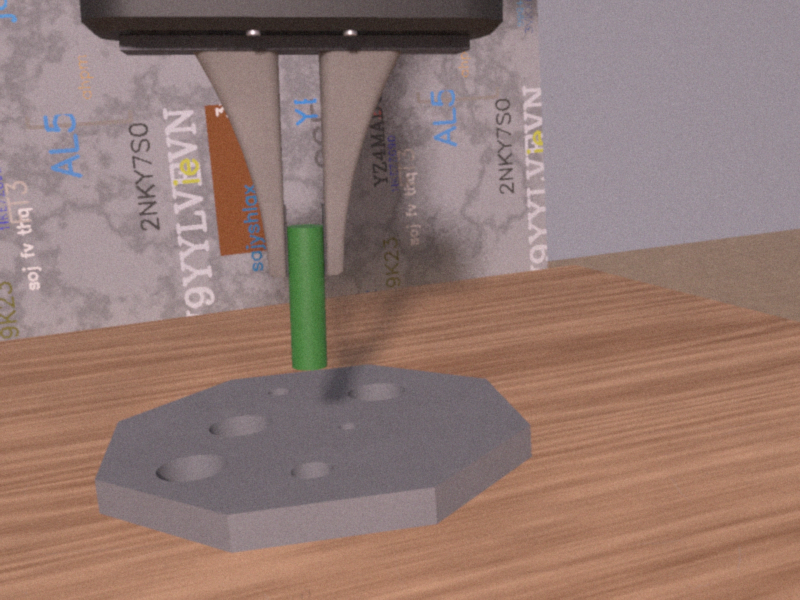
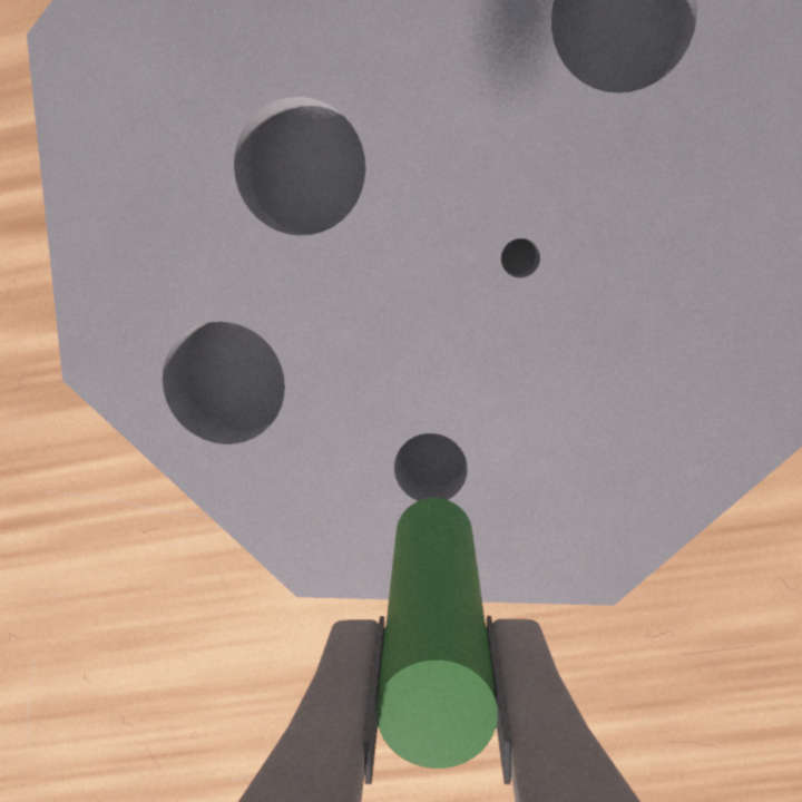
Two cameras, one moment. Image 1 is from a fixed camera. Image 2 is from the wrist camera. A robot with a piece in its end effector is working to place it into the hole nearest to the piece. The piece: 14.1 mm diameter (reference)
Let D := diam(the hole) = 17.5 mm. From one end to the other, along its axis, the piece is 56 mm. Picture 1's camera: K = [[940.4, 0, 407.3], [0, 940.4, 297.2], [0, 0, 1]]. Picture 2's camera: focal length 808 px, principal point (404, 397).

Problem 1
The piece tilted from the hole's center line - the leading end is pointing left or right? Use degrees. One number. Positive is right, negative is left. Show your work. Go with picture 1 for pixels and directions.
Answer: Leading end at (309, 365)
50 mm back along its center line: (305, 241)
If it were straight, that would be at (298, 241)
The difference has a component of 6.9 px right
At about 2.58 px/mm, that's 6.9 / 2.58 = 2.7 mm
Its rear end leans asin(2.7 / 50) = 3° that way, so its leading end points left
Final answer: -3
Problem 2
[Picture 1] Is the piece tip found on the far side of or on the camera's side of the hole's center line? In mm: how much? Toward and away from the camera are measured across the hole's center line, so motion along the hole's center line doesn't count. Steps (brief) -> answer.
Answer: Picture 1: leading end at (309, 365), hole at (312, 470)
Picture 2: leading end at (434, 534), hole at (430, 468)
Let g be the gap along the axis, d the offset away from picture 1's camera, and s the offset to the right in picture 1
s ≈ 2.9 mm
In picture 1 it looks 40.8 mm out along the axis: 0.93 g + 0.36 d = 40.8
In picture 2 it looks 11.7 mm out along the axis: 0.3 g - 0.95 d - 0.12 s = 11.7
Solving: g = 43.5 mm, d = 1.0 mm
Final answer: Far side, 1.0 mm
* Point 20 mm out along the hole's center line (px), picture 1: (307, 423)
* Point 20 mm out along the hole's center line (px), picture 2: (425, 496)
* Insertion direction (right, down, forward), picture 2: [0.08, -0.21, 0.97]
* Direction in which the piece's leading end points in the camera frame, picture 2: [0.03, -0.21, 0.98]
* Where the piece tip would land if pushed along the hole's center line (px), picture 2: (443, 465)
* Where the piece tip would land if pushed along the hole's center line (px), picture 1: (319, 468)
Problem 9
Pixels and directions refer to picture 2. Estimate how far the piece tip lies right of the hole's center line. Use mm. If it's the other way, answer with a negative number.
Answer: +2.8
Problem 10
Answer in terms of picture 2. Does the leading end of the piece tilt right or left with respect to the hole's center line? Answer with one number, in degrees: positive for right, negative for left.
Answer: -3
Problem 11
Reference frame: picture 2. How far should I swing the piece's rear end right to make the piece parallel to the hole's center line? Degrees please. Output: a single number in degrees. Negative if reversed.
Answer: -3
